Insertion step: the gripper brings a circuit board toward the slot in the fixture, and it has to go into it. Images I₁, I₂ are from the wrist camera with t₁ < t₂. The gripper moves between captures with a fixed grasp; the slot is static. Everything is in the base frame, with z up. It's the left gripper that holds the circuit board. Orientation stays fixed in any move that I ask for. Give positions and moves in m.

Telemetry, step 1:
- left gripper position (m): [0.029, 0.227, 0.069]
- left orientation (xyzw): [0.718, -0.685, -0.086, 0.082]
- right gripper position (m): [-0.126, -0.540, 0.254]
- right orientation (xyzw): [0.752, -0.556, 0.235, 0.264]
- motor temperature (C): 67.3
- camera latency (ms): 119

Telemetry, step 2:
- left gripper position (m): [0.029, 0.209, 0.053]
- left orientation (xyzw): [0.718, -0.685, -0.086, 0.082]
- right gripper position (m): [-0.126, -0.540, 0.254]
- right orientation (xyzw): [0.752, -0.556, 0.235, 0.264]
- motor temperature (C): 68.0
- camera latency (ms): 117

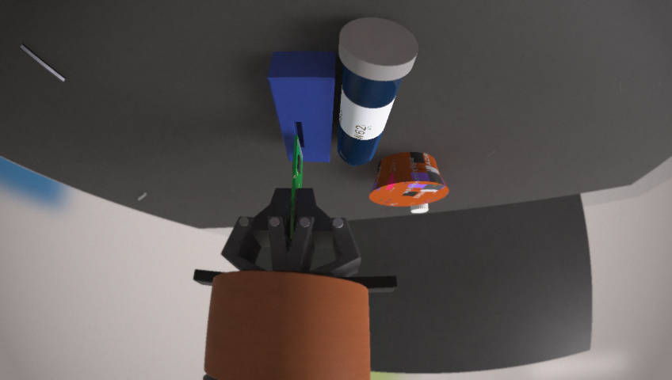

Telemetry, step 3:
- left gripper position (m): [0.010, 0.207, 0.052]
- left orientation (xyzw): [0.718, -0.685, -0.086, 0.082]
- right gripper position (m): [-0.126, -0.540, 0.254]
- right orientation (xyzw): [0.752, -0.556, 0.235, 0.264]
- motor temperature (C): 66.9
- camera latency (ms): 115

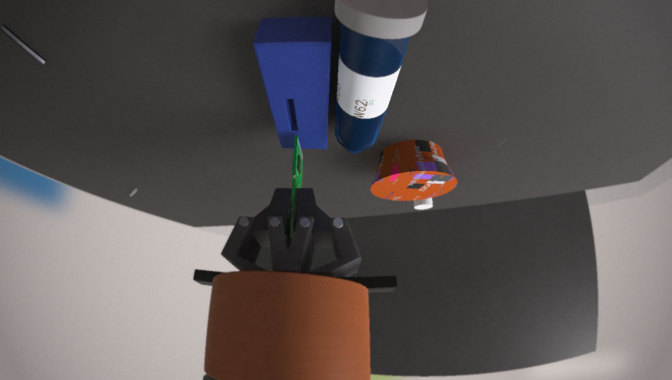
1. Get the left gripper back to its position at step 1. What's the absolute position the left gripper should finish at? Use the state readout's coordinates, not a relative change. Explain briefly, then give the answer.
Now at [0.010, 0.207, 0.052]
Move by [0.019, 0.020, 0.017]
x: 0.010 + 0.019 = 0.029
y: 0.207 + 0.020 = 0.227
z: 0.052 + 0.017 = 0.069
Answer: [0.029, 0.227, 0.069]
